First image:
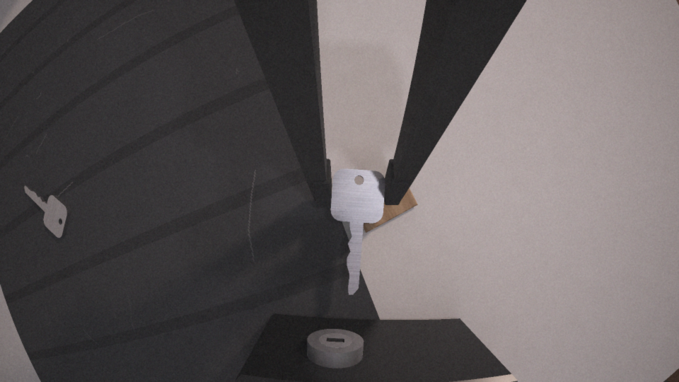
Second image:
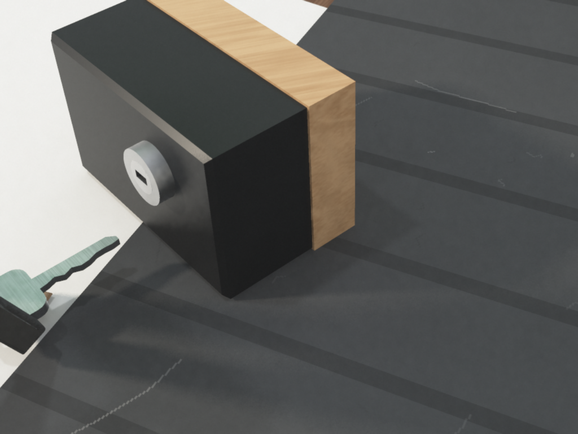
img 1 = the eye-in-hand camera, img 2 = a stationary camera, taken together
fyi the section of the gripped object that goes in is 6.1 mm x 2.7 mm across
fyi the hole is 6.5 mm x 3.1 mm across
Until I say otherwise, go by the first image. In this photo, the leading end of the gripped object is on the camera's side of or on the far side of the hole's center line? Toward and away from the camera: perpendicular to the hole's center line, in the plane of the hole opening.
Far side

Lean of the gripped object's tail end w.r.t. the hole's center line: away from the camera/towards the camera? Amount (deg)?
2.1° away

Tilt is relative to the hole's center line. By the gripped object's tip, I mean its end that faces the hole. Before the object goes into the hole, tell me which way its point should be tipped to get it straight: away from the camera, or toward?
Away

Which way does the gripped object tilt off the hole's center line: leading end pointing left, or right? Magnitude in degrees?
1.0° left

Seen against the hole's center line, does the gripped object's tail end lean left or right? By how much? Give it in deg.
1.0° right
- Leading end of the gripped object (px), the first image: [350, 293]
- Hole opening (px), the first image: [335, 340]
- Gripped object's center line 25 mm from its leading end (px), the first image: [355, 236]
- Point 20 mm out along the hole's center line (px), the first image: [338, 289]
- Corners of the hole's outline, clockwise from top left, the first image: [326, 337], [344, 338], [344, 342], [326, 341]
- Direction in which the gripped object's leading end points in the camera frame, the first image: [-0.07, 1.00, -0.04]
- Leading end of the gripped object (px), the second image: [118, 239]
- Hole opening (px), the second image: [141, 177]
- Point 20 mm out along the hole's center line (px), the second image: [87, 205]
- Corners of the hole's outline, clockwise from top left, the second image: [135, 169], [146, 178], [147, 186], [136, 176]
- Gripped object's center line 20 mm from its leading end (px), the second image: [66, 269]
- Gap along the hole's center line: 10 mm
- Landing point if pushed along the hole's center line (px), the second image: [143, 225]
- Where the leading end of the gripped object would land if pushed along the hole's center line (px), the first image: [349, 315]

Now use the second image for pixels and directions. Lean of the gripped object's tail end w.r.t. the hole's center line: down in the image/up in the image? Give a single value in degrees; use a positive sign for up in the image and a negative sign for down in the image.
-0.8

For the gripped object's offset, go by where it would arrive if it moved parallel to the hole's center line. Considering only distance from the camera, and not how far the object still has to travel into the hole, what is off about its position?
It is too far from the camera
